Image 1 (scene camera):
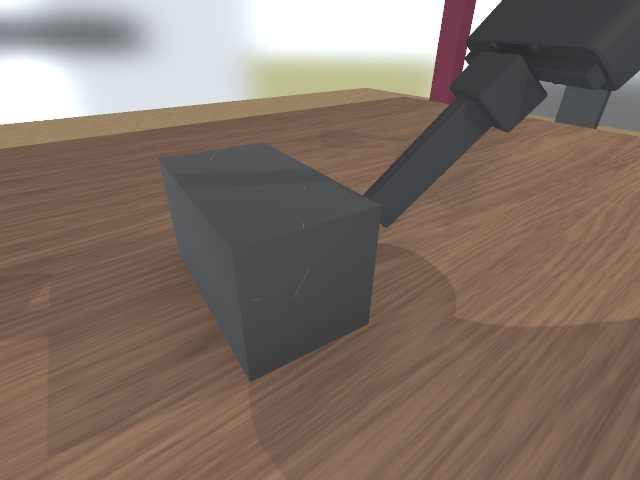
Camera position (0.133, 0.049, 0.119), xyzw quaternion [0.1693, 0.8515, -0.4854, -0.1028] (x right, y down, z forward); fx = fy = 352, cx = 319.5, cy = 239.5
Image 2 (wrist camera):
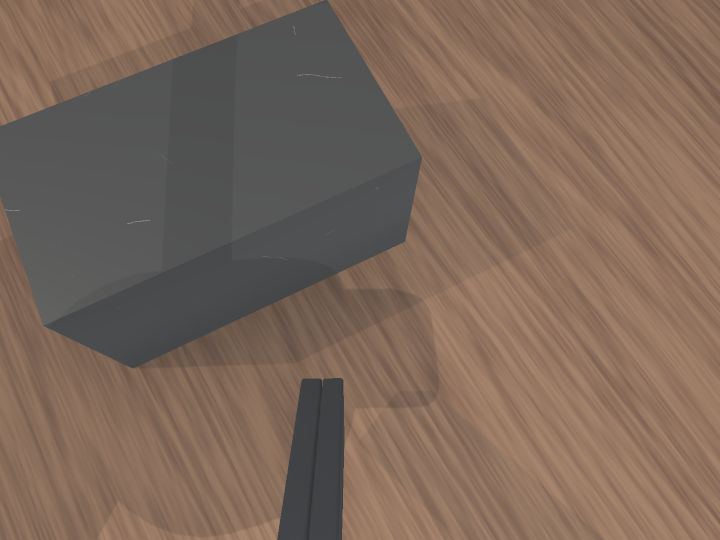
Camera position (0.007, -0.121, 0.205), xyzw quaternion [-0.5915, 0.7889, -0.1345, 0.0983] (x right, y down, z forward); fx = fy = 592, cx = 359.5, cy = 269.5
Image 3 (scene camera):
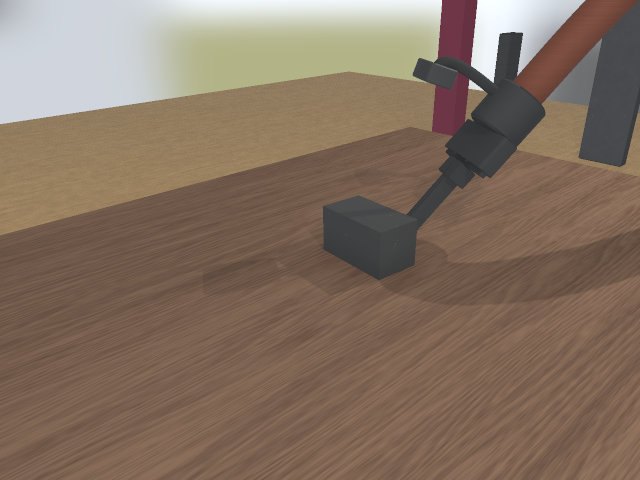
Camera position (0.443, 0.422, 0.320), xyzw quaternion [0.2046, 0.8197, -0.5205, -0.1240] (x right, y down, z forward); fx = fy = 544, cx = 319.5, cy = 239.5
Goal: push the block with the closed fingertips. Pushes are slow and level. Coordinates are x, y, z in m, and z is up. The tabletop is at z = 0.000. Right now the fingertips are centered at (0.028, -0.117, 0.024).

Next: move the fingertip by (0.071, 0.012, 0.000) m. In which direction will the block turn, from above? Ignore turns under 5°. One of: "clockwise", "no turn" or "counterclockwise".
no turn
